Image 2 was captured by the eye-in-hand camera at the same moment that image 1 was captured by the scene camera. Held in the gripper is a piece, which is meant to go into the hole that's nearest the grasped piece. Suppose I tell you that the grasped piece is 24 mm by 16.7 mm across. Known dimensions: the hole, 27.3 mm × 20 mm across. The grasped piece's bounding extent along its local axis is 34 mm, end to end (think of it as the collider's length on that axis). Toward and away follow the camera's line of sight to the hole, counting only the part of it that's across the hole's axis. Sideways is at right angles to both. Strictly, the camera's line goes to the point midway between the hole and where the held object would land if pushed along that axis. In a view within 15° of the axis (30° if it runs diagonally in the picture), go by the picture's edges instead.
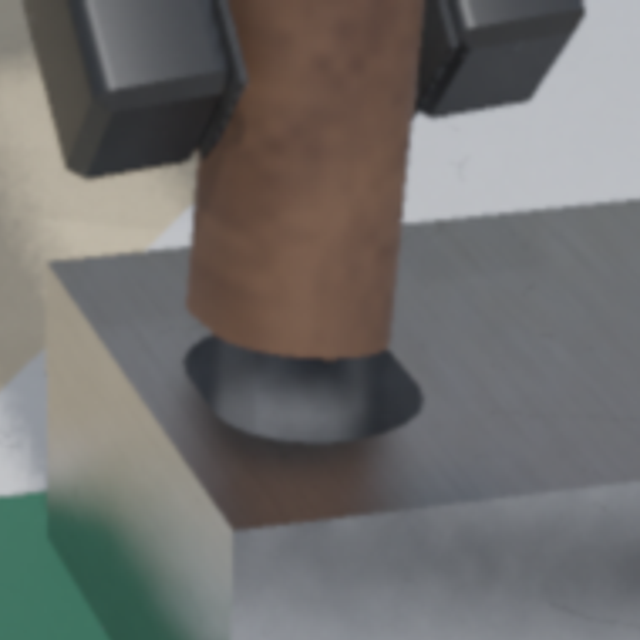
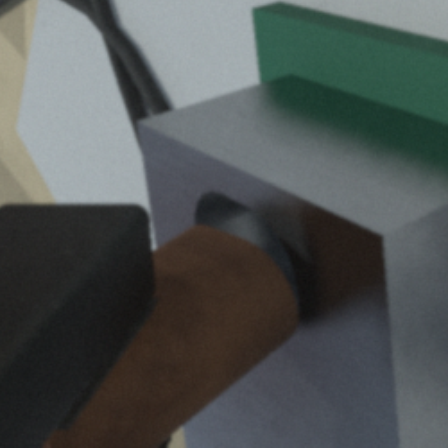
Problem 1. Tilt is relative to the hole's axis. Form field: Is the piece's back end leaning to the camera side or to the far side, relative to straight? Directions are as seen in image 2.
The back end leans 3° to the camera side.

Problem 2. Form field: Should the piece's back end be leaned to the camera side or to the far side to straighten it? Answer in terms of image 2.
The back end should be leaned 3° to the far side.

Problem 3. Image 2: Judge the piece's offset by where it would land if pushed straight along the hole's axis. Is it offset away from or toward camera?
Toward

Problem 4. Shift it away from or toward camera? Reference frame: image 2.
Away

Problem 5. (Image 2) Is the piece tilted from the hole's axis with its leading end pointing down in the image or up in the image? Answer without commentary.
up

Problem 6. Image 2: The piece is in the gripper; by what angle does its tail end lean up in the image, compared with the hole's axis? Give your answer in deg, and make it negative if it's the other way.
-10
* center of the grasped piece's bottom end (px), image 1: (287, 323)
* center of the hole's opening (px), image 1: (302, 380)
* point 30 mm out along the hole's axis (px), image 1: (311, 66)
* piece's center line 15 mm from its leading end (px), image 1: (301, 162)
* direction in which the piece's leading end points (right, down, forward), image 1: [-0.08, 0.91, 0.40]
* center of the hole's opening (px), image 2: (243, 262)
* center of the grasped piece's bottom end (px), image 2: (238, 282)
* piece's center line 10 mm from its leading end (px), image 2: (180, 323)
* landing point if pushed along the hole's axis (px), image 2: (260, 272)
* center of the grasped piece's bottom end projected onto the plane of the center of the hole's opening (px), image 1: (286, 360)

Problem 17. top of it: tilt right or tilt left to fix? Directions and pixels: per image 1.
left

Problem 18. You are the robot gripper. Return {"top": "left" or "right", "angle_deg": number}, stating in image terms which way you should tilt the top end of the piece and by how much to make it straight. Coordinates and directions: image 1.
{"top": "left", "angle_deg": 4}

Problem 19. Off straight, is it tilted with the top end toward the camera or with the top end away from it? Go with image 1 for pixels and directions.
Top away

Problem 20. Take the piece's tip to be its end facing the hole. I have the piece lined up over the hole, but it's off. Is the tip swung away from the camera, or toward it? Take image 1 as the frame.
Toward the camera.
